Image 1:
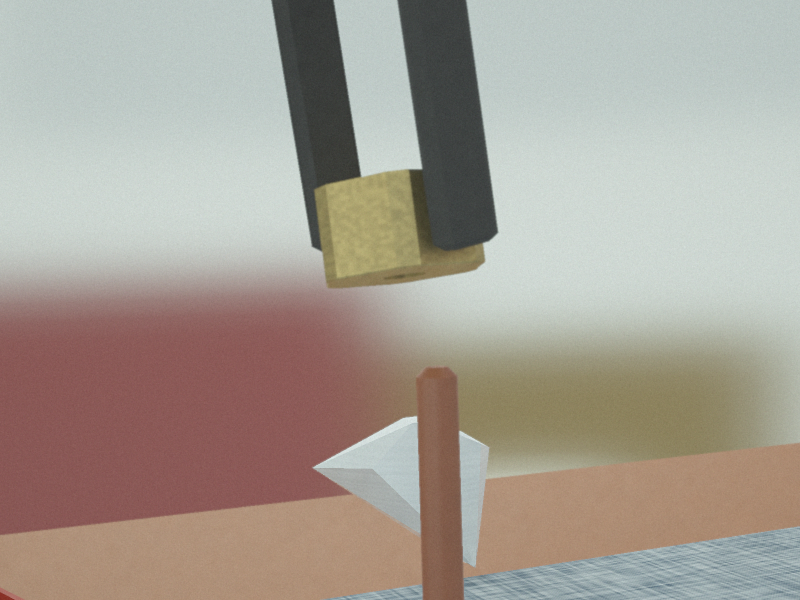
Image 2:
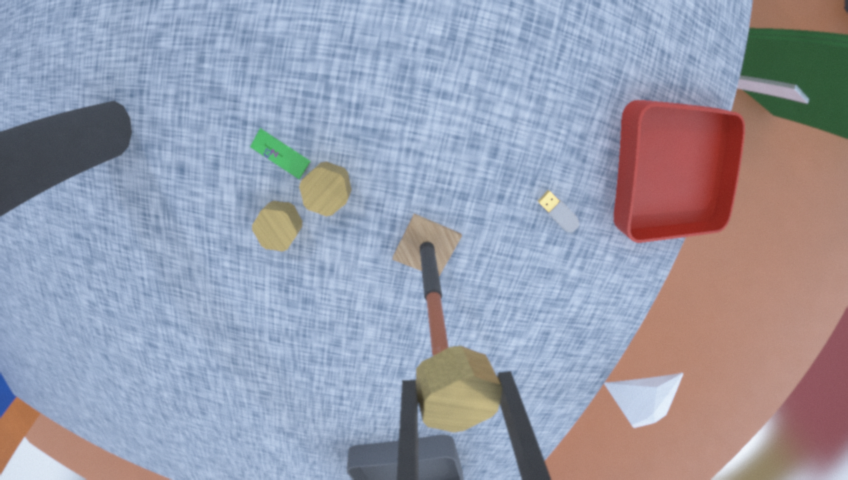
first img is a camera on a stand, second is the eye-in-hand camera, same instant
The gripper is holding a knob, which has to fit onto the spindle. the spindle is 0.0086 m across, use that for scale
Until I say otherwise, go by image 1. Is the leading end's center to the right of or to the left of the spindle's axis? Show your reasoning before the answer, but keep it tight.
Leading end at [404, 276], spindle at [436, 366]
Gap along the axis ≈ 18.7 mm
Pushed straight on, it lands at [407, 367]
Its miss has a component of 29.3 px to the left
Scale that way ≈ 4.91 px/mm
Offset = 29.3 / 4.91 = 6.0 mm
Final answer: left
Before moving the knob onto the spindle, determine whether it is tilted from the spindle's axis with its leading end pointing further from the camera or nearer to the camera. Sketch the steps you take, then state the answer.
If it were straight, the knob would be seen about 89° from end-on
It's seen about 95° from end-on
Its back end leans 95 - 89 = 6° further from the camera, so its leading end points nearer to the camera
Final answer: nearer
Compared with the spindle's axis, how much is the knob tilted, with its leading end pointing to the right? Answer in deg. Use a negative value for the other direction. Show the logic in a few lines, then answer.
Leading end at [404, 276]
10 mm back along its center line: [398, 227]
If it were straight, that would be at [402, 226]
The difference has a component of 4.9 px to the left
At about 4.92 px/mm, that's 4.9 / 4.92 = 1.0 mm
Its back end leans asin(1.0 / 10) = 6° that way, so its leading end points to the right
Final answer: 6
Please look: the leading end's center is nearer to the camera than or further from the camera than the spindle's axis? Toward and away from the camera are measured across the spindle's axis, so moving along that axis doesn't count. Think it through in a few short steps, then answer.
Image 1: leading end at [404, 276], spindle at [436, 366]
Image 2: leading end at [451, 375], spindle at [441, 355]
Let g be the gap along the axis, d the offset away from image 1's camera, and s the offset to the right in image 1
s ≈ -6.0 mm
In image 1 it looks 18.5 mm out along the axis: 1.0 g + 0.09 d = 18.5
In image 2 it looks 3.5 mm across the axis (right is positive): 0.72 d - 0.7 s = 3.5
Solving: g = 18.6 mm, d = -1.0 mm
Final answer: nearer
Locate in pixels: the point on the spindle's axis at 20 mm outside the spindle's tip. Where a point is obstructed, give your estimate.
[433, 268]
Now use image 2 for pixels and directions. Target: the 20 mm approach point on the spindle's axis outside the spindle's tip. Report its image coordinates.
[445, 385]
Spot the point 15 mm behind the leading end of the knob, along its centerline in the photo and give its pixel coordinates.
[461, 400]
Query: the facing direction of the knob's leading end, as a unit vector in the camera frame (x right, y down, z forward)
[-0.19, -0.40, 0.90]
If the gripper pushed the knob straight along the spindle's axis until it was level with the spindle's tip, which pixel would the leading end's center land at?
[447, 346]
